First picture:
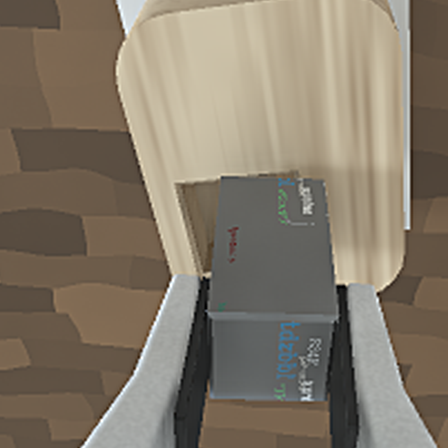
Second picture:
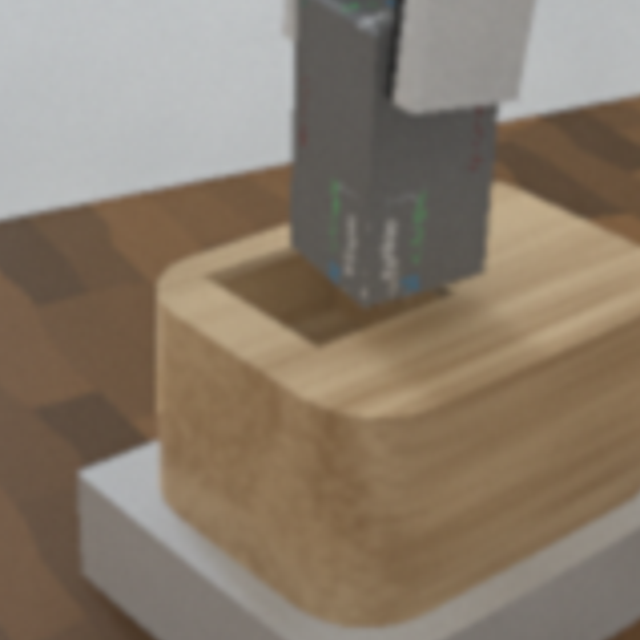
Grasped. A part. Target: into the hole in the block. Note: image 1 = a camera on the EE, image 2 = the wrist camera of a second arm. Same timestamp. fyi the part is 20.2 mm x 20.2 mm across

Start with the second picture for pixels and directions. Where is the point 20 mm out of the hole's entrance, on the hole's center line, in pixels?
(333, 156)
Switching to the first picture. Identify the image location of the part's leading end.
(270, 217)
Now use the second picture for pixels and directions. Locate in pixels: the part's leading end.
(385, 263)
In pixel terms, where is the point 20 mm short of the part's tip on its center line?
(392, 134)
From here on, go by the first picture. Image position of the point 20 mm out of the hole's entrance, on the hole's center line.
(239, 287)
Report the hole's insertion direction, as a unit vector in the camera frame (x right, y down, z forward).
[0.04, -0.64, 0.76]
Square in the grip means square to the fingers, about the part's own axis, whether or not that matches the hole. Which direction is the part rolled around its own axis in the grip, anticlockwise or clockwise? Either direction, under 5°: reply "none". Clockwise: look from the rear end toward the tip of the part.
none
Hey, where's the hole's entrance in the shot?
(245, 228)
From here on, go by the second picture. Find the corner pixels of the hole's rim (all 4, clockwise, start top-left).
(213, 276), (336, 233), (444, 292), (319, 342)
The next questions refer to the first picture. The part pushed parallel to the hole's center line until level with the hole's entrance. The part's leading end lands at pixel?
(271, 206)
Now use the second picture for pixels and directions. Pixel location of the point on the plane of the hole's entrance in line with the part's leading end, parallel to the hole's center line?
(384, 291)
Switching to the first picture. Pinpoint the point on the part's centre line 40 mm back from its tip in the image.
(270, 360)
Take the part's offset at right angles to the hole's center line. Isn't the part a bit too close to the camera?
Yes
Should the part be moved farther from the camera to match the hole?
Yes
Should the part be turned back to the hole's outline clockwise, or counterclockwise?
counterclockwise
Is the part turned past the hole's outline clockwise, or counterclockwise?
clockwise
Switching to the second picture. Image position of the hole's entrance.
(328, 284)
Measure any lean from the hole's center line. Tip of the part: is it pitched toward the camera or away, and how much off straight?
Away, 1.9°
